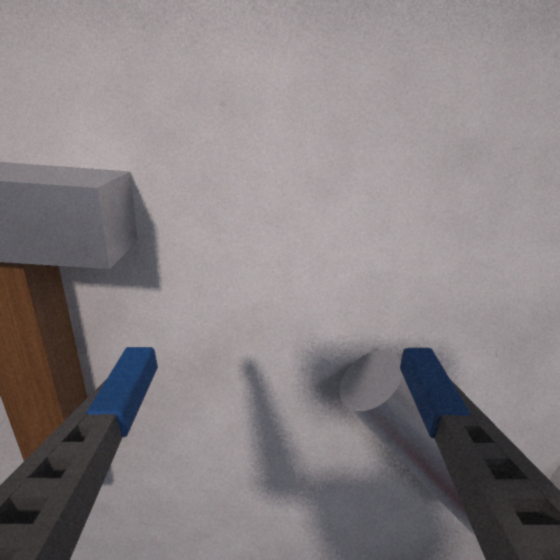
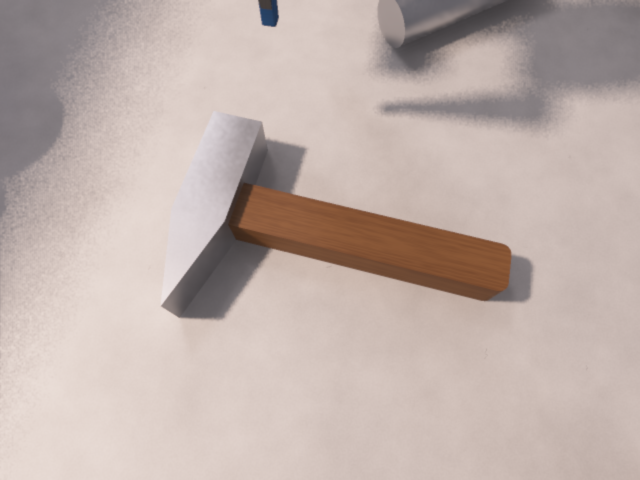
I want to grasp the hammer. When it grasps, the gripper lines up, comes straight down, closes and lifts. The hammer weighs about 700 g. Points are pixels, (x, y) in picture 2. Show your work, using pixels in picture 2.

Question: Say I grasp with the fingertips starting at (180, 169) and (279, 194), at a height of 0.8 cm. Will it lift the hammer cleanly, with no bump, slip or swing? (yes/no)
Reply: Way in: clear.
The fingers overlap it by 2.2 cm from their tips.
Width at the pads: 2.9 cm
Once gripped, the pads press on it head-on.
Weight: about 700 g
Center of mass: (227, 200), 1.6 cm horizontally from the middle of where it's gripped
The pads can hold that.
Answer: yes
